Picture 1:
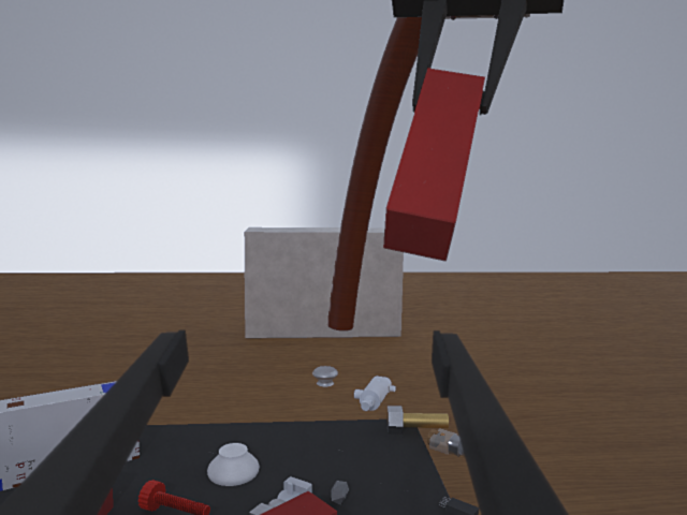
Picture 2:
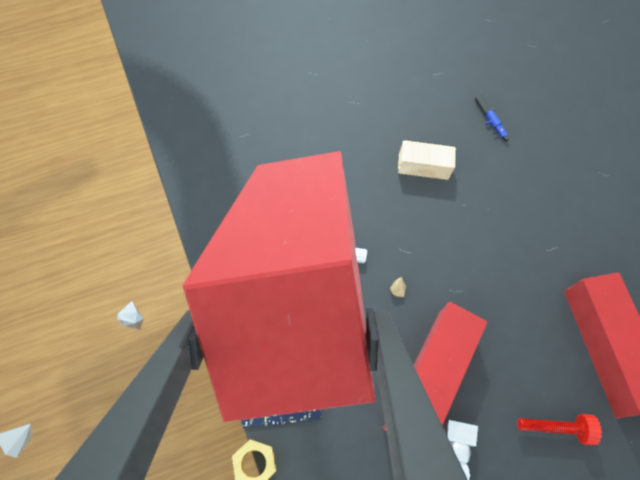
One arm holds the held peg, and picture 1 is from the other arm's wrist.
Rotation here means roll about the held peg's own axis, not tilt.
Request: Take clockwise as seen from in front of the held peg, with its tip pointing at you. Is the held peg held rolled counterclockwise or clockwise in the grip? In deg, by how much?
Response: 10 deg clockwise
